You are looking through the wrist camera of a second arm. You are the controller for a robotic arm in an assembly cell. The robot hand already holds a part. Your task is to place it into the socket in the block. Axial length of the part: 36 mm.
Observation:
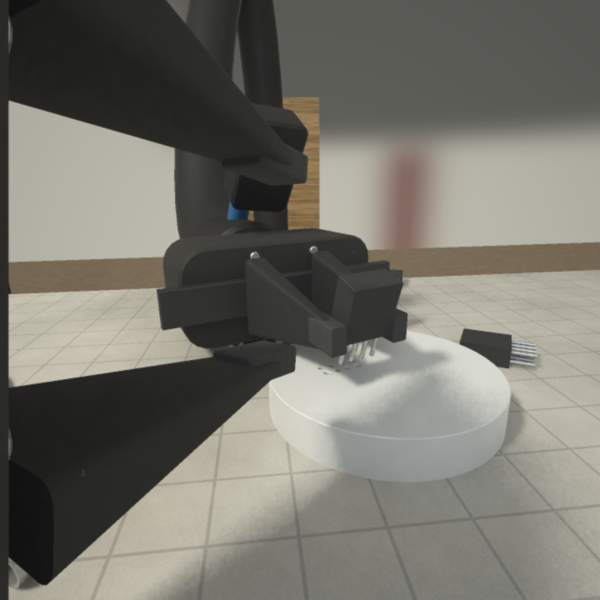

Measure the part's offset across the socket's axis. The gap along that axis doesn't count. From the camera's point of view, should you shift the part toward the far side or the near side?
The far side
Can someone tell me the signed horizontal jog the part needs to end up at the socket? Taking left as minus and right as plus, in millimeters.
-5.7 mm
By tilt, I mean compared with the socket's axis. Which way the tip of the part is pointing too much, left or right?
It points too much to the left.
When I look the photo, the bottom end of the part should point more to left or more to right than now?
right
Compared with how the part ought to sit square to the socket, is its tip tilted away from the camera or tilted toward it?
Away from the camera
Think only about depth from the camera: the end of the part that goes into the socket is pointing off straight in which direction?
Away from the camera
